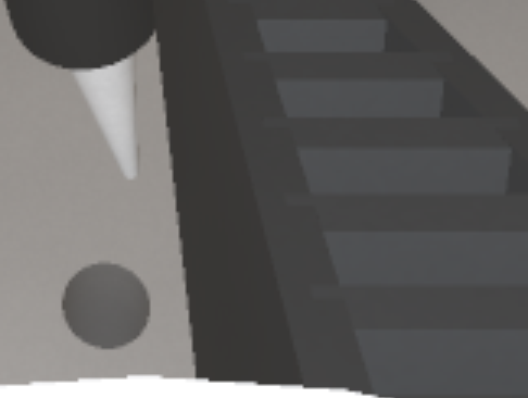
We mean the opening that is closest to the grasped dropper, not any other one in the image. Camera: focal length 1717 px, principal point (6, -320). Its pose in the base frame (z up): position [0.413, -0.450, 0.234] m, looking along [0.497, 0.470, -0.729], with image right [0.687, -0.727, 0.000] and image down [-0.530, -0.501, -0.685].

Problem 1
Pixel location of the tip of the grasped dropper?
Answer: (130, 171)
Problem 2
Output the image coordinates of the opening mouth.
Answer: (106, 305)
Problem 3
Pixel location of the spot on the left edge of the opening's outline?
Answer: (62, 298)
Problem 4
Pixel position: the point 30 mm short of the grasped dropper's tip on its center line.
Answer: (94, 30)
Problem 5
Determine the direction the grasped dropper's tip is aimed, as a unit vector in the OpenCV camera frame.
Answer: [0.17, 0.69, 0.71]
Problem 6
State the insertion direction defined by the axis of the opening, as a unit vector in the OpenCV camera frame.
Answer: [0.00, 0.68, 0.73]
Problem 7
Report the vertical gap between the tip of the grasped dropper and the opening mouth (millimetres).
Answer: 13.5 mm
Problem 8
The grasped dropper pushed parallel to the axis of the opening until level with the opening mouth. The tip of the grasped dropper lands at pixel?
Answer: (124, 224)
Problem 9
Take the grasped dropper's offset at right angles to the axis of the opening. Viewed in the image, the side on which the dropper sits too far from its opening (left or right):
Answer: Right
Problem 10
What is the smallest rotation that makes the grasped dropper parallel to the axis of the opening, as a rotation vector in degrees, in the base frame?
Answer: [8, 6, 0]
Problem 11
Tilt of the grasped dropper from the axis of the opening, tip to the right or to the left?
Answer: right
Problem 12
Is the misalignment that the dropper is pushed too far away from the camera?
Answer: Yes
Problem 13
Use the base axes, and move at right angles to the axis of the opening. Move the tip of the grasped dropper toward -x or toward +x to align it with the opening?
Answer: -x
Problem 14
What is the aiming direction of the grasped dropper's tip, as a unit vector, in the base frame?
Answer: [0.11, -0.14, -0.98]
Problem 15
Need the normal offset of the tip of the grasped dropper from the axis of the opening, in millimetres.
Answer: 10.4 mm
